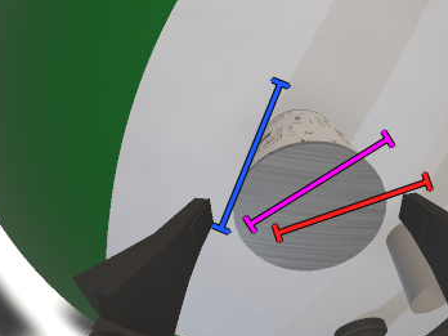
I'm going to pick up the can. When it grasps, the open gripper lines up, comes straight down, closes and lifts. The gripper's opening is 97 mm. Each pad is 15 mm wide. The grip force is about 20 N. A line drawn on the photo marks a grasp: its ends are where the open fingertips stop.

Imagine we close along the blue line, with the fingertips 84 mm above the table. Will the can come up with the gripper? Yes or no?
No
